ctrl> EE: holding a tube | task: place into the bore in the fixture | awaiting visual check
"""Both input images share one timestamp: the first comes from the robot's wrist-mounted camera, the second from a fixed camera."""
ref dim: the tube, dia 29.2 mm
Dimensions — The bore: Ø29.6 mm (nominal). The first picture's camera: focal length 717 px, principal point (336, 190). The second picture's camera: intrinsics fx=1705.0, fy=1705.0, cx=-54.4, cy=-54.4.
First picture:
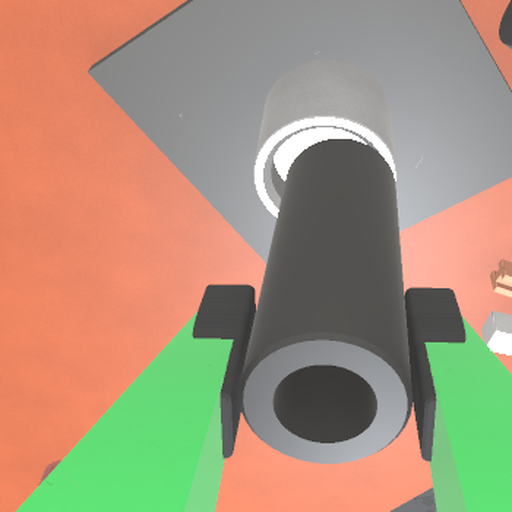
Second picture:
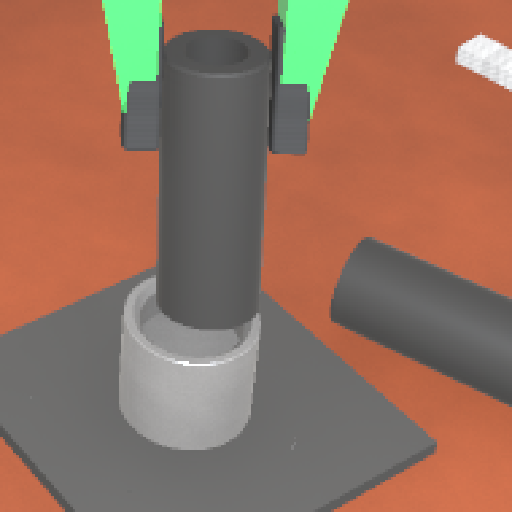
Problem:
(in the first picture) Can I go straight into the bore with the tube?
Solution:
No. Tilt the tube's rear end 8° away from the viewer, pivoting on its leading end. Move the tube 4 mm to the left and 1 mm away from the viewer. Then push it straight in.
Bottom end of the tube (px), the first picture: (340, 188)
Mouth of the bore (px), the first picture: (325, 178)
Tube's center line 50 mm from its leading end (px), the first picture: (332, 302)
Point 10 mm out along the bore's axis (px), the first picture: (324, 200)
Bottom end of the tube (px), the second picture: (207, 300)
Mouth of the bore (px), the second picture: (192, 315)
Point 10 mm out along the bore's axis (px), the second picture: (194, 289)
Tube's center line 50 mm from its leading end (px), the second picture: (213, 144)
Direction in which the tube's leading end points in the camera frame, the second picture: [0.03, 0.92, 0.38]
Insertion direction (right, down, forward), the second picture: [0.00, 0.86, 0.51]
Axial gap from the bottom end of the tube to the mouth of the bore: 5 mm
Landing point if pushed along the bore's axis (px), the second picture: (206, 314)
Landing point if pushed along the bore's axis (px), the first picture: (340, 177)
